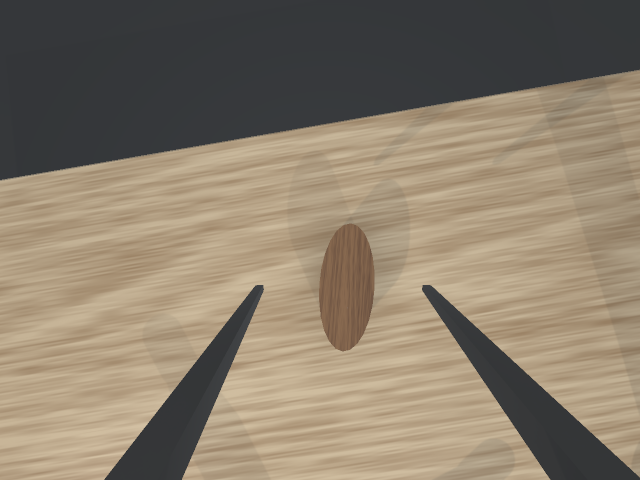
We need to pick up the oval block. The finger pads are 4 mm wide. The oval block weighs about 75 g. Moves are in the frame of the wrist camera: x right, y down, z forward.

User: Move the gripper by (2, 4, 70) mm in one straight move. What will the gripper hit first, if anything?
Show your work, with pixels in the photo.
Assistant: Path of the gripper's tip: (342, 287) to (337, 278)
Height above the table: 85 mm to 14 mm
Nothing is in the way.
Answer: Nothing

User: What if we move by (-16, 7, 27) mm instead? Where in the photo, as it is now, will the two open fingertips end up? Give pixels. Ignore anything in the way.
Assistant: (248, 291) and (385, 291)

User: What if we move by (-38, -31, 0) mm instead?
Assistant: (202, 237) and (360, 236)
